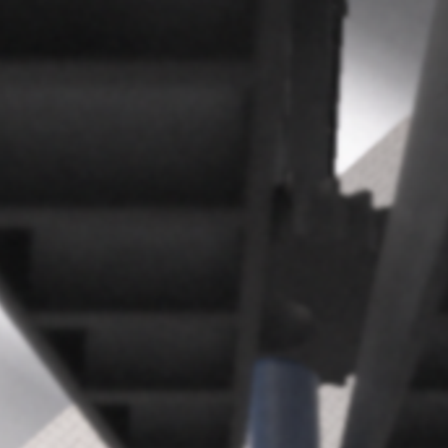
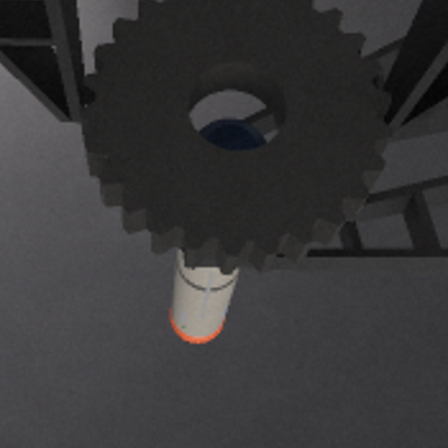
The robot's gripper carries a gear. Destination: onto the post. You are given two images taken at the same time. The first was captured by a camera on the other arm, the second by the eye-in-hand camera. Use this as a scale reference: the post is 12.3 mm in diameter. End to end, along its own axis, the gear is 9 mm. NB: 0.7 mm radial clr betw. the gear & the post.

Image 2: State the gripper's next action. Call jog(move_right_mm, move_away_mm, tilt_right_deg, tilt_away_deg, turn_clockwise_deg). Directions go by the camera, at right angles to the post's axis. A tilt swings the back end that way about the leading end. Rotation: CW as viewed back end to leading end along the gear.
jog(0.4, 0.5, 0, 0, 0)
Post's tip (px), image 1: (275, 373)
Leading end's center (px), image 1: (271, 328)
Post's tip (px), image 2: (231, 149)
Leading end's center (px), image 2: (231, 132)
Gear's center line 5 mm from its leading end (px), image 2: (234, 118)
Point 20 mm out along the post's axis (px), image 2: (242, 94)
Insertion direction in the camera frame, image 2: [-0.03, 0.39, 0.92]
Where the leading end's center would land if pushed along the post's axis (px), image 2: (228, 151)
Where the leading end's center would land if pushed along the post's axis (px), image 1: (272, 375)
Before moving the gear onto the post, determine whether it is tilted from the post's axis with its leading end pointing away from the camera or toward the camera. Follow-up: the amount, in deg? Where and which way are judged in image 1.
0°
